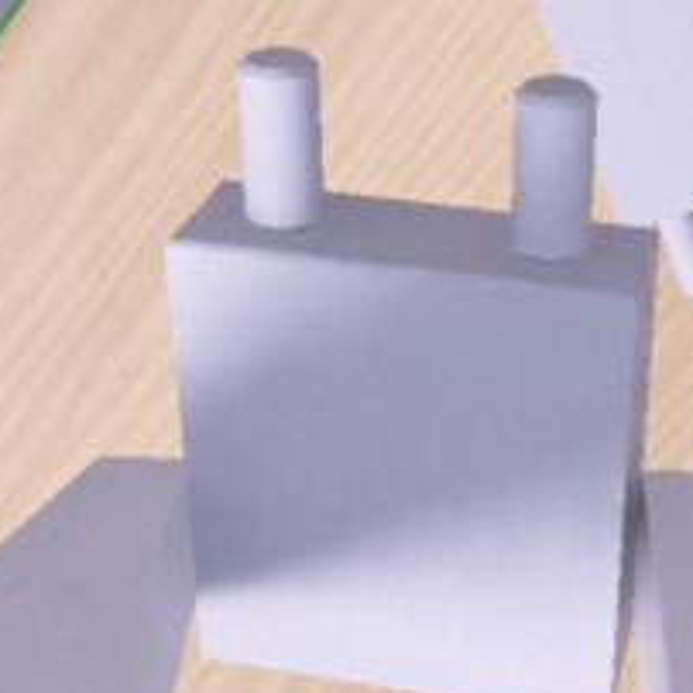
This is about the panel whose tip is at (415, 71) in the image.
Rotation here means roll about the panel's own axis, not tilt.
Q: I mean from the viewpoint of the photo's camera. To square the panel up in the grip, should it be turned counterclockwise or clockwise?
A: Counterclockwise
